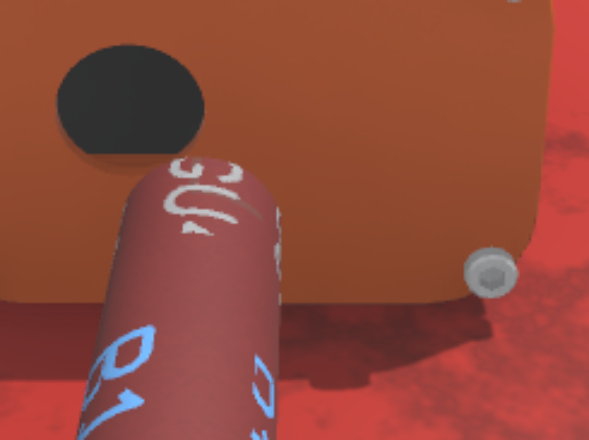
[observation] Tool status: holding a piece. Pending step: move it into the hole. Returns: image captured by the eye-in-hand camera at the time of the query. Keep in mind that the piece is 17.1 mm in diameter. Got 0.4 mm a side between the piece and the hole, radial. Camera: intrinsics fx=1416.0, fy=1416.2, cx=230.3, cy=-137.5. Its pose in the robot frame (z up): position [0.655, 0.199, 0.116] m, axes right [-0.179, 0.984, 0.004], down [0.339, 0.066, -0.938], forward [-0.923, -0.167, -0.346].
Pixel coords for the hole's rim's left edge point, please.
[54, 106]

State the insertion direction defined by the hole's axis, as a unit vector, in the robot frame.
[-0.98, -0.18, 0.00]

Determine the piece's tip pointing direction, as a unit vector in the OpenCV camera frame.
[0.05, -0.34, 0.94]

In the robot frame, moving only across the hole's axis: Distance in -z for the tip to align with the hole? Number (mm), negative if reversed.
-2.8

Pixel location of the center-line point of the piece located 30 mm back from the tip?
[178, 427]

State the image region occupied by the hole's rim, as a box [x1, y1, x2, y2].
[55, 45, 204, 175]

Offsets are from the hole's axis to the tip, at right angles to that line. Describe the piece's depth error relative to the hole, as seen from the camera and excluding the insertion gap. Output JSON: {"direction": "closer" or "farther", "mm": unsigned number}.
{"direction": "farther", "mm": 2.2}

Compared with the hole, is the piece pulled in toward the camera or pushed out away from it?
Pushed out

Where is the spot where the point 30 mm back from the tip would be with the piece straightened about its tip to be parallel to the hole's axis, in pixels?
[196, 429]

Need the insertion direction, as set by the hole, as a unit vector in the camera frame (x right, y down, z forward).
[0.00, -0.35, 0.94]

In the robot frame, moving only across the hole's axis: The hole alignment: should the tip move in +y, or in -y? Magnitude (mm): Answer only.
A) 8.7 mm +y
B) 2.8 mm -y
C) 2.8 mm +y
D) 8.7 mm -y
D

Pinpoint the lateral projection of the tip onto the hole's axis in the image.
[118, 203]

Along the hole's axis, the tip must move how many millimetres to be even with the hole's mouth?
19.2 mm

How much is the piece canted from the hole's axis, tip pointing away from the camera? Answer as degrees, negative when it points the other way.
0

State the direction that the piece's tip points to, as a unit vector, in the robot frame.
[-0.99, -0.13, -0.01]

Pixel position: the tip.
[201, 226]
